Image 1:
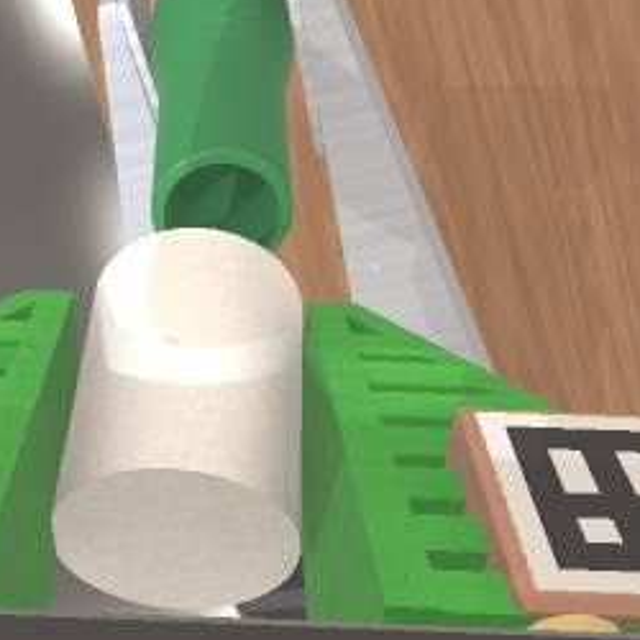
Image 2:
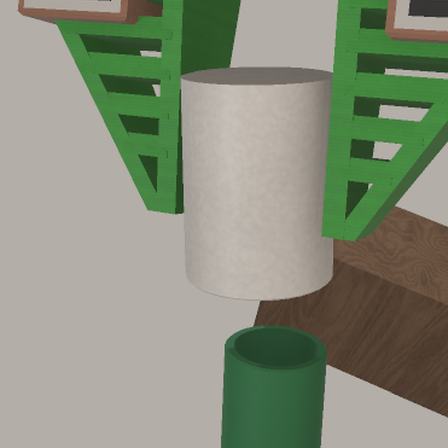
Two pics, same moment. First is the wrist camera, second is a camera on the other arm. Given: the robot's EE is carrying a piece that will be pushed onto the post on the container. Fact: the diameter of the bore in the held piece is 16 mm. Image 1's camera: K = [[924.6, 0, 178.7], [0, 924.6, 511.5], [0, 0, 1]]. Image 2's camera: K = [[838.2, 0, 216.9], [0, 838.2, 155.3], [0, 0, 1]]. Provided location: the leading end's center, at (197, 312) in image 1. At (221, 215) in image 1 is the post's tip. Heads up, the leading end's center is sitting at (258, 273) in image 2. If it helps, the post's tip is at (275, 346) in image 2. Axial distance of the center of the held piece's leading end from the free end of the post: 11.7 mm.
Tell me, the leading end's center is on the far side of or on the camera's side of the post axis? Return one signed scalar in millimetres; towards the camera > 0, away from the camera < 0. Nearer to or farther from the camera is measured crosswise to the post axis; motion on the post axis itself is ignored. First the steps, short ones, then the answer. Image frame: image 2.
Image 2: leading end at (258, 273), post at (275, 346)
Image 1: leading end at (197, 312), post at (221, 215)
Let g be the gap along the axis, d the offset away from image 2's camera, and s the offset to the right in image 2
s ≈ -2.9 mm
In image 2 it looks 9.7 mm out along the axis: 0.9 g + 0.44 d + 0.01 s = 9.7
In image 1 it looks 9.0 mm out along the axis: 0.6 g - 0.78 d - 0.2 s = 9.0
Solving: g = 11.7 mm, d = -1.8 mm
So: +1.8

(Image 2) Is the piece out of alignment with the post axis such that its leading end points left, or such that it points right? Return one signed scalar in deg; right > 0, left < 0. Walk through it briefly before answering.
Leading end at (258, 273)
20 mm back along its center line: (258, 132)
If it were straight, that would be at (265, 132)
The difference has a component of 7.6 px left
At about 7.48 px/mm, that's 7.6 / 7.48 = 1.0 mm
Its back end leans asin(1.0 / 20) = 3° that way, so its leading end points right
So: +3
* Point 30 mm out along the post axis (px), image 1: (221, 438)
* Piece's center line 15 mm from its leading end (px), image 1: (186, 427)
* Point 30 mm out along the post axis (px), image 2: (286, 143)
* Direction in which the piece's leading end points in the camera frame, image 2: [0.02, 0.98, 0.21]
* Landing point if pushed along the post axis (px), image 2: (255, 350)
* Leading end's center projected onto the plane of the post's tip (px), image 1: (199, 236)

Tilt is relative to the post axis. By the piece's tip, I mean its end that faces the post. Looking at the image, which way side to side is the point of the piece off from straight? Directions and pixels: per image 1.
Right

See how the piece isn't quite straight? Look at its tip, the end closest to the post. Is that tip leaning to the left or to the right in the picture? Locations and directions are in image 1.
Right

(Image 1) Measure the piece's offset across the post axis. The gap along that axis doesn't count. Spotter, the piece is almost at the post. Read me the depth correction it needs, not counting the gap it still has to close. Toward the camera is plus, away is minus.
+2.6 mm
